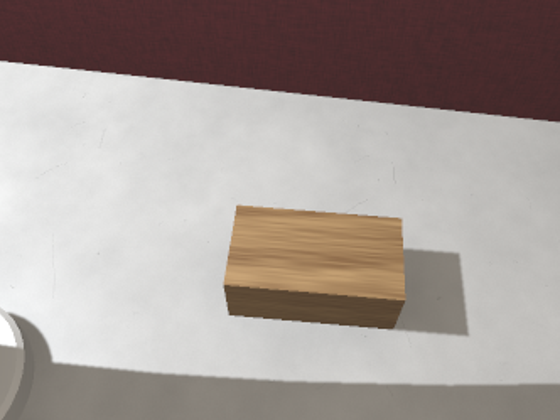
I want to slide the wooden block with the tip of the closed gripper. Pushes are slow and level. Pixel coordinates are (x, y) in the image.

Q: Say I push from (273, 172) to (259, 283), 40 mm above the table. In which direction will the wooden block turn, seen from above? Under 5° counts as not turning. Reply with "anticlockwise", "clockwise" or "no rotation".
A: anticlockwise

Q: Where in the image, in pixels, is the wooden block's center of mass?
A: (314, 267)

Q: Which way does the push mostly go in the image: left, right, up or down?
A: down
